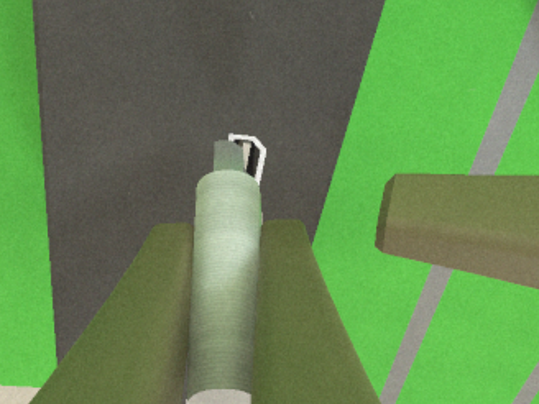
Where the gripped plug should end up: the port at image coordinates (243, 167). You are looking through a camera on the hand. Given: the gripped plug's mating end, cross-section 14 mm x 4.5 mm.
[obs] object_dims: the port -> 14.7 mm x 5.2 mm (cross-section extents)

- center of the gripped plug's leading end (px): [231, 168]
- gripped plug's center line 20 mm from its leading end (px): [229, 264]
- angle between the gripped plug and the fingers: 24°
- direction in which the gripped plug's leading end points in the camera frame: [-0.01, -0.80, 0.60]
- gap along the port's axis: 12.0 mm
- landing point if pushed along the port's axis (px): [234, 119]
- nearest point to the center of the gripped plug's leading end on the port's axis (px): [241, 216]
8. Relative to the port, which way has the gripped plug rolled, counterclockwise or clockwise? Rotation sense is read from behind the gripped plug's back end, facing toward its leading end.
counterclockwise
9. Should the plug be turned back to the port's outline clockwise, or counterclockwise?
clockwise
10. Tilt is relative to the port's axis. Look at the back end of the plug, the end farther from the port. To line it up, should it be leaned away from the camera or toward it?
Toward it
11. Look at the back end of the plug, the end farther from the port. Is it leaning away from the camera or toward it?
Away
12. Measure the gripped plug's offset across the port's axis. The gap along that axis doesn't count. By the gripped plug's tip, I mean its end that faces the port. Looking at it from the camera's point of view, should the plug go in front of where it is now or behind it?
behind
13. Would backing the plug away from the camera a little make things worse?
No
